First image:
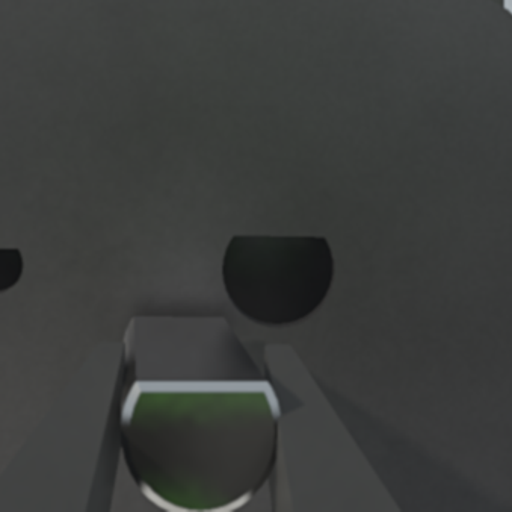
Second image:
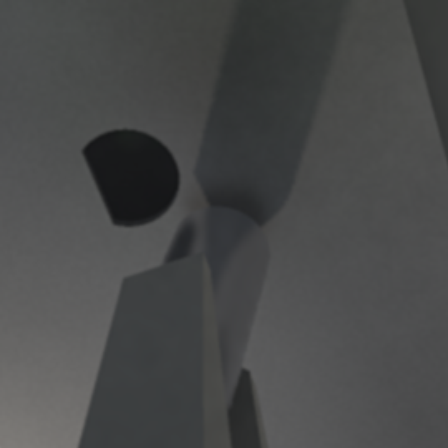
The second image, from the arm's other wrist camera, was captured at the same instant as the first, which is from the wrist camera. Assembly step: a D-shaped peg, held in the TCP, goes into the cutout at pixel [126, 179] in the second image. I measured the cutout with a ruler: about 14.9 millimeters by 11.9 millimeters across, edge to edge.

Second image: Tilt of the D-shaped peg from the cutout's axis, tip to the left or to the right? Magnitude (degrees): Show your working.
Tip at (220,250)
10 mm back along its center line: (208,283)
If it were straight, that would be at (219,285)
The difference has a component of 10.7 px to the left
At about 7.57 px/mm, that's 10.7 / 7.57 = 1.4 mm
Its back end leans asin(1.4 / 10) = 8° that way, so its tip points to the right
Final answer: Right, 8°
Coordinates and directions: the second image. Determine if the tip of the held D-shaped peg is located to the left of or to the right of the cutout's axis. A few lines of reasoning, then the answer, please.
Tip at (220,250), cutout at (126,179)
Gap along the axis ≈ 3.7 mm
Pushed straight in, it lands at (220,238)
Its miss has a component of 99.9 px to the right
Scale that way ≈ 7.12 px/mm
Offset = 99.9 / 7.12 = 14.0 mm
Final answer: Right
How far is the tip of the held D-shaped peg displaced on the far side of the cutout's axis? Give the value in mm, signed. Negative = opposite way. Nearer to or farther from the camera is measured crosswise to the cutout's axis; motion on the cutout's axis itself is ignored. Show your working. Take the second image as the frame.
The second image: tip at (220,250), cutout at (126,179)
The first image: tip at (177,349), cutout at (278,270)
Let g be the gap along the axis, d the offset away from the second image's camera, and s the offset to the right in the second image
s ≈ 14.0 mm
In the second image it looks 7.2 mm out along the axis: 0.42 g + 0.9 d - 0.09 s = 7.2
In the first image it looks 5.4 mm out along the axis: 0.21 g - 0.68 d + 0.7 s = 5.4
Solving: g = 3.8 mm, d = 7.6 mm
Final answer: 7.6
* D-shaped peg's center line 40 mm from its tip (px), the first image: (197,417)
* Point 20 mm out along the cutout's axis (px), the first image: (290,307)
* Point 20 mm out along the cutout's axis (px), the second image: (113,245)
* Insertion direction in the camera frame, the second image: [0.08, -0.51, 0.86]
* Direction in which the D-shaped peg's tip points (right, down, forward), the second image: [0.22, -0.48, 0.85]
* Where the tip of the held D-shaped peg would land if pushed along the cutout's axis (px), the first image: (178,341)
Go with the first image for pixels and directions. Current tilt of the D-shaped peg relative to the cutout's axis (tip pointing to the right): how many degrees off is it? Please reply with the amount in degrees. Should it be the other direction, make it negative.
-4
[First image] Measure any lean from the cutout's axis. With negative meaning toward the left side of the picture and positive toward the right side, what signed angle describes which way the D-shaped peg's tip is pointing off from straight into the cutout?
-4°
